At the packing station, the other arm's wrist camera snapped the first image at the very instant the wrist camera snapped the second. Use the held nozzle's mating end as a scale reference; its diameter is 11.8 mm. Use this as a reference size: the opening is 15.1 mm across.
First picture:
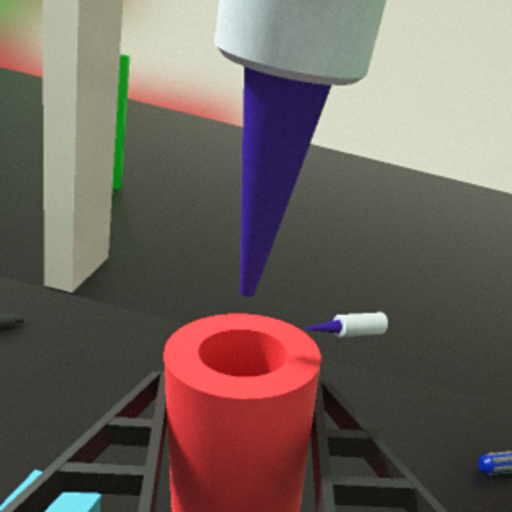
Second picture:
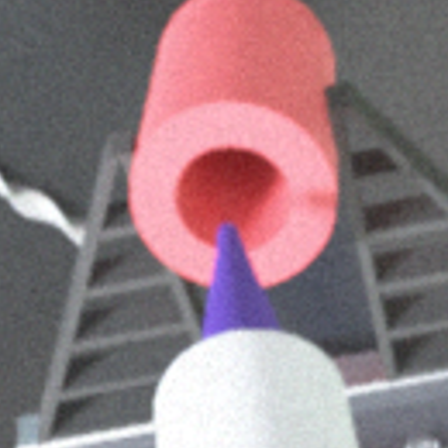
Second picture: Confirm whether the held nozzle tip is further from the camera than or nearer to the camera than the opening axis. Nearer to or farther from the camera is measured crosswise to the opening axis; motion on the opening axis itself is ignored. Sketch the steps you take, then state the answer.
The second picture: tip at [228, 231], opening at [233, 200]
The first picture: tip at [247, 293], opening at [242, 351]
Let g be the gap along the axis, d the offset away from the second picture's camera, and s the offset to the right in the second picture
s ≈ -0.2 mm
In the second picture it looks 3.6 mm out along the axis: 0.49 g + 0.87 d = 3.6
In the first picture it looks 9.5 mm out along the axis: 0.85 g - 0.5 d - 0.17 s = 9.5
Solving: g = 10.2 mm, d = -1.6 mm
=> Nearer
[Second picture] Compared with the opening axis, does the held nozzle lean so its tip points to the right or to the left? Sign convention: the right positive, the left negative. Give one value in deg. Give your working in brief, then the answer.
Tip at [228, 231]
30 mm back along its center line: [248, 384]
If it were straight, that would be at [211, 382]
The difference has a component of 36.9 px to the right
At about 9.56 px/mm, that's 36.9 / 9.56 = 3.9 mm
Its back end leans asin(3.9 / 30) = 7° that way, so its tip points to the left
=> -7
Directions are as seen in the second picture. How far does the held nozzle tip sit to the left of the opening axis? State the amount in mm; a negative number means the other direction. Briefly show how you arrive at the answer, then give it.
Tip at [228, 231], opening at [233, 200]
Gap along the axis ≈ 10.2 mm
Pushed straight in, it lands at [232, 189]
Its miss has a component of 1.7 px to the left
Scale that way ≈ 7.84 px/mm
Offset = 1.7 / 7.84 = 0.2 mm
=> 0.2
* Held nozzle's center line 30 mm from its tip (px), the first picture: [285, 91]
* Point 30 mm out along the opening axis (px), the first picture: [250, 169]
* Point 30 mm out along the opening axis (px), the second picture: [218, 337]
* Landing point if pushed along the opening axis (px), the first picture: [244, 347]
